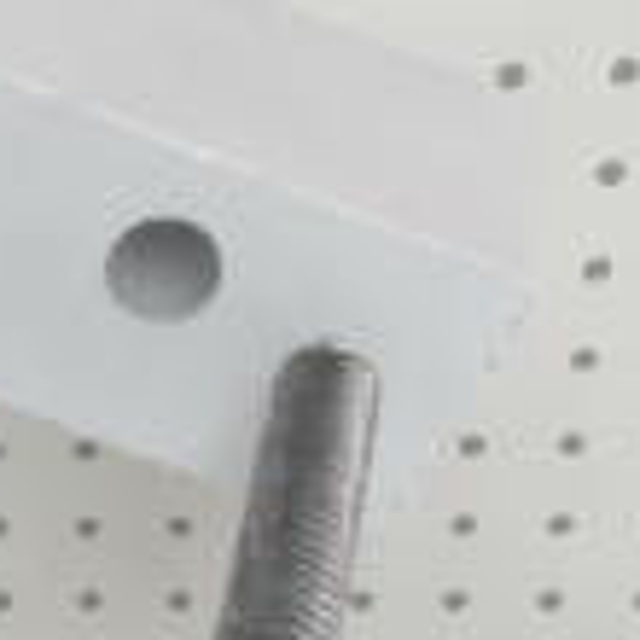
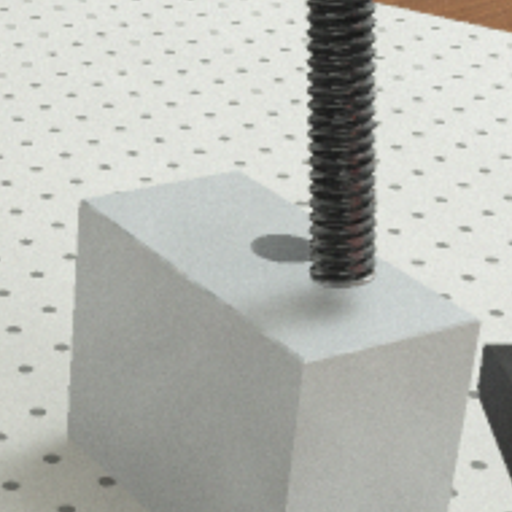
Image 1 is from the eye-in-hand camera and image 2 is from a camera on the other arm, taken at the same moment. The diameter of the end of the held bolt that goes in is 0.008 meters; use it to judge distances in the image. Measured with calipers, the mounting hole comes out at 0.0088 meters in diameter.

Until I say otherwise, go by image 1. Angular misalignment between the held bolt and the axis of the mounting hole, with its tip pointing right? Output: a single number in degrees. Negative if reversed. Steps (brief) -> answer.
Tip at (328, 384)
30 mm back along its center line: (281, 615)
If it were straight, that would be at (351, 623)
The difference has a component of 69.6 px left
At about 15.93 px/mm, that's 69.6 / 15.93 = 4.4 mm
Its rear end leans asin(4.4 / 30) = 8° that way, so its tip points right
Final answer: 8
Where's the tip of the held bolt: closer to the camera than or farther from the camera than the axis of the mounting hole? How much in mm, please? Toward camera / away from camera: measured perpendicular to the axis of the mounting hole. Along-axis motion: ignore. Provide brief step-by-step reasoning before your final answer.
Image 1: tip at (328, 384), mounting hole at (163, 270)
Image 2: tip at (342, 277), mounting hole at (284, 248)
Let g be the gap along the axis, d the offset away from image 1's camera, and s the offset to the right in image 1
s ≈ 11.8 mm
In image 1 it looks 8.4 mm out along the axis: 0.46 g + 0.88 d - 0.07 s = 8.4
In image 2 it looks -2.8 mm out along the axis: 0.91 g - 0.37 d - 0.17 s = -2.8
Solving: g = 2.8 mm, d = 9.0 mm
Final answer: Farther, 9.0 mm
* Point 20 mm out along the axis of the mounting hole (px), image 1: (159, 410)
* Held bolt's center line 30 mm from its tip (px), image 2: (341, 24)
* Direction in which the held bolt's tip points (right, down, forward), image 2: [0.09, 0.91, 0.40]
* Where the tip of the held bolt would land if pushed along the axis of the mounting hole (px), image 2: (339, 298)
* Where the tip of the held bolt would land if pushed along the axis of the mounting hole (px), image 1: (326, 365)
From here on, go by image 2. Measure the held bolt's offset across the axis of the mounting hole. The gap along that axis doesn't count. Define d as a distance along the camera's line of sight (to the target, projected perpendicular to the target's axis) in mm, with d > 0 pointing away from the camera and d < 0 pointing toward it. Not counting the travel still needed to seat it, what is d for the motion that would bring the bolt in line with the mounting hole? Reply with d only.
13.0
